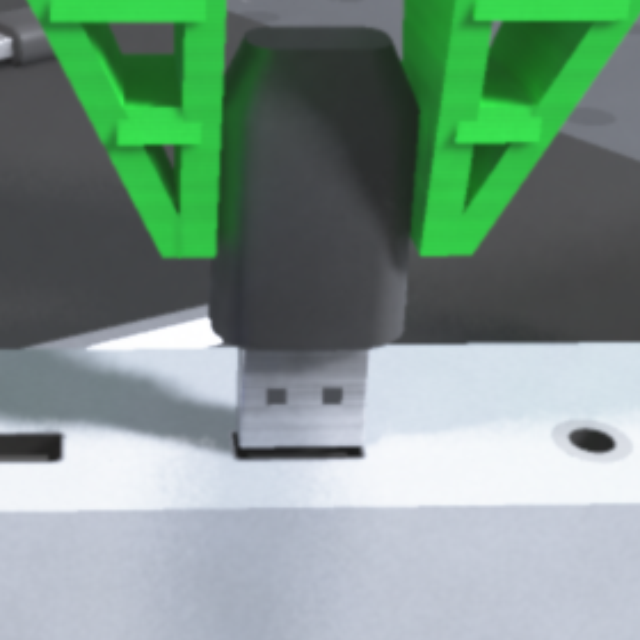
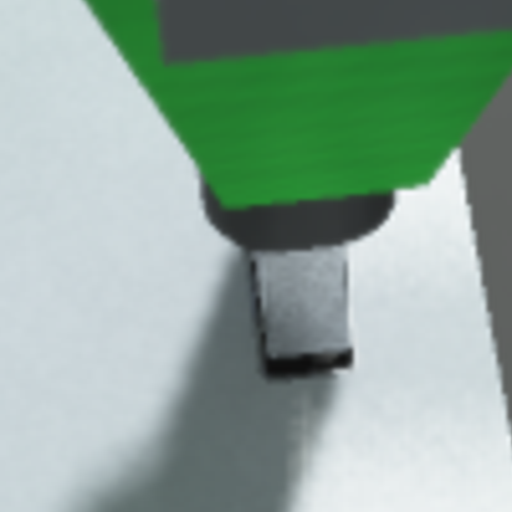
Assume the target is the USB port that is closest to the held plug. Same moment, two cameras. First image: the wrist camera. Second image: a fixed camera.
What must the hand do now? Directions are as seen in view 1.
It's lined up and straight, so push it straight in.
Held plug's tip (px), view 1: (298, 435)
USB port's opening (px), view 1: (296, 444)
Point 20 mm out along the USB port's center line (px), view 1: (305, 258)
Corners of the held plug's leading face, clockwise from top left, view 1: (235, 423), (356, 421), (364, 447), (239, 448)
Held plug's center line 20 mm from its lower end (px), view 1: (307, 248)
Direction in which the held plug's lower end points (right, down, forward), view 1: [0.00, 0.94, 0.35]
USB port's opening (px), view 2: (298, 286)
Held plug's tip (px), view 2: (297, 271)
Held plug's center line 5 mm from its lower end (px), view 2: (294, 213)
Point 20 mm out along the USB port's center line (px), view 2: (284, 38)
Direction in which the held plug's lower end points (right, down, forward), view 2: [-0.02, 0.62, 0.79]
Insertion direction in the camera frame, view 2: [-0.02, 0.62, 0.79]
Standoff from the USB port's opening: 1 mm
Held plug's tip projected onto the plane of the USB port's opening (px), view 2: (297, 283)
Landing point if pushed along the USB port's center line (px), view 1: (298, 444)
